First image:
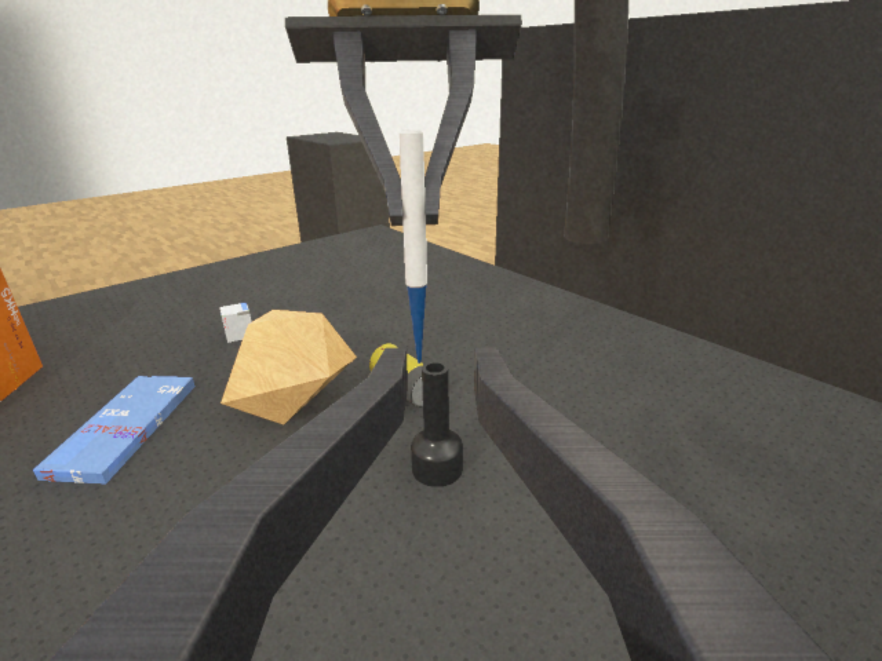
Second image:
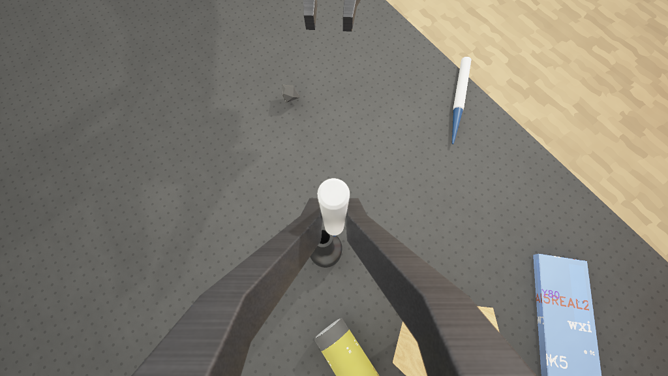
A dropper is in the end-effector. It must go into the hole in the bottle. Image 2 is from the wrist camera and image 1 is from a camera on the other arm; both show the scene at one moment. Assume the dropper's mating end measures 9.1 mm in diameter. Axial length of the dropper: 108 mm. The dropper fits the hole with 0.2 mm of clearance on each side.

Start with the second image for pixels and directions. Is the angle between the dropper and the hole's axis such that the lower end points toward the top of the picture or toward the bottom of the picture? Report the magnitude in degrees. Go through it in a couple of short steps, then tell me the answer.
Lower end at (334, 235)
50 mm back along its center line: (334, 223)
If it were straight, that would be at (334, 216)
The difference has a component of 6.7 px toward the bottom of the picture
At about 1.95 px/mm, that's 6.7 / 1.95 = 3.4 mm
Its tail end leans asin(3.4 / 50) = 4° that way, so its lower end points toward the top of the picture
=> up, 4°
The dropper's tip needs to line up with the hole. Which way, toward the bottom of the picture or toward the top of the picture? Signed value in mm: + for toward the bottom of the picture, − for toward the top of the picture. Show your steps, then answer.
Lower end at (334, 235), hole at (322, 236)
Gap along the axis ≈ 3.7 mm
Pushed straight in, it lands at (334, 236)
Its miss has a component of 0.5 px toward the top of the picture
Scale that way ≈ 1.48 px/mm
Offset = 0.5 / 1.48 = 0.3 mm
=> 0.3
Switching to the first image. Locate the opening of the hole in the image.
(435, 367)
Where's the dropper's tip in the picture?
(419, 362)
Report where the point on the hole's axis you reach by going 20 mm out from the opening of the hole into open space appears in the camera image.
(434, 332)
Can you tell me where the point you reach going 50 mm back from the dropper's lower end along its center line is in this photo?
(415, 265)
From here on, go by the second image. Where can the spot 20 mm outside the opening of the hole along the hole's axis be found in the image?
(321, 230)
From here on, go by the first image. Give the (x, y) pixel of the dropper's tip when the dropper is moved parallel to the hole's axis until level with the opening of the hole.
(419, 368)
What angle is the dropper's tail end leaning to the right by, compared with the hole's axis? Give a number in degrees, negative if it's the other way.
0
